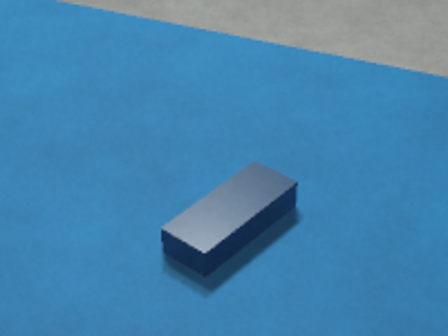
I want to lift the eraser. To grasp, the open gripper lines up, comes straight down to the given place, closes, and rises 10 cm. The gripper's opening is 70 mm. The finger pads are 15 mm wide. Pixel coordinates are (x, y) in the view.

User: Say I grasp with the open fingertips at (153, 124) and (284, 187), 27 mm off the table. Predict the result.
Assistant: The fingers miss it, and close on air.
